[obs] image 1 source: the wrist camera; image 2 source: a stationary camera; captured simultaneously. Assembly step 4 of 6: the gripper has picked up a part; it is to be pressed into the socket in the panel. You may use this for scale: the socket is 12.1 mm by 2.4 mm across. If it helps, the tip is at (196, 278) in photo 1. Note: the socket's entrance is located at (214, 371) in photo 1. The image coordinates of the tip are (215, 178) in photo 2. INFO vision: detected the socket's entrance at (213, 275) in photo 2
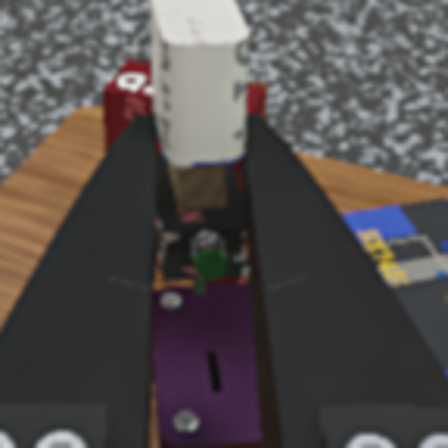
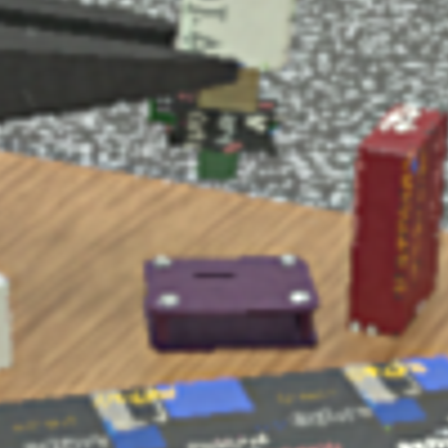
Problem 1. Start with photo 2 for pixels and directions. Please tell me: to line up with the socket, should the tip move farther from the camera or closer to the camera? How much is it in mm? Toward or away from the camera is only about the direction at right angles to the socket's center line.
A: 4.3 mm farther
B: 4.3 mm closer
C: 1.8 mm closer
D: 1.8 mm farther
B
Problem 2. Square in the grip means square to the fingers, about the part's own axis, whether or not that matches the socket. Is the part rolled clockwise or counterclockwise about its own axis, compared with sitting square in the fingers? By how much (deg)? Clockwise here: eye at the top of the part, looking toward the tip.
Counterclockwise, 6°
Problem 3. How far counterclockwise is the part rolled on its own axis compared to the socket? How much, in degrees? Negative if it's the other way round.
1
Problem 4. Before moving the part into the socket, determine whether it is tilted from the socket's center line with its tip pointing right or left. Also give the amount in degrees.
Left, 6°
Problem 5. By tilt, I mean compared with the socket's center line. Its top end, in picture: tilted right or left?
right
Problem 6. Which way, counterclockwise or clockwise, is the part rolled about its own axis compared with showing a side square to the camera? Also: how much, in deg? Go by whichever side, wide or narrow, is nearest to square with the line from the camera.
Can't tell exactly from this view: somewhere between 28° clockwise and 22° counterclockwise. I'd look again from closer, or from another side.
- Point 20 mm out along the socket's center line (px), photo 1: (216, 306)
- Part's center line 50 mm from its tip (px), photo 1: (197, 60)
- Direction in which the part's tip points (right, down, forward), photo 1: [0.02, 0.89, 0.46]
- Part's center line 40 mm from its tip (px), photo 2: (233, 42)
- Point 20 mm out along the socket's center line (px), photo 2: (214, 211)
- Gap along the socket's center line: 28.0 mm
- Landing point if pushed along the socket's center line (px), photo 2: (213, 269)
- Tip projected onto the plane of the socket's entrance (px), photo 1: (194, 370)
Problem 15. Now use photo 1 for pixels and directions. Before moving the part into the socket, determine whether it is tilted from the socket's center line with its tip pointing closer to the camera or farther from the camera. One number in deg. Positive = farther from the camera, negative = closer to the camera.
-6
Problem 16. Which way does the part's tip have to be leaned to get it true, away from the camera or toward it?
Away
